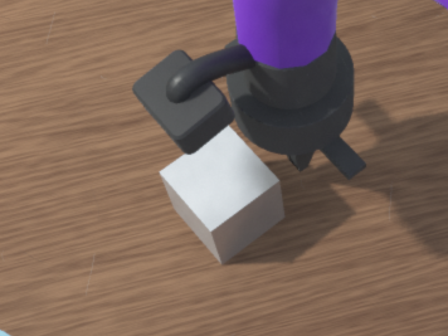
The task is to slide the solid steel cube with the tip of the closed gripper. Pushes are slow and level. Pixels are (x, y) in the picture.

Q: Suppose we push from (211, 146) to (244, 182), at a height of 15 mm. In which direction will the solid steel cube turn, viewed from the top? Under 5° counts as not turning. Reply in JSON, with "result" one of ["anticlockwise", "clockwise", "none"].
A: {"result": "clockwise"}
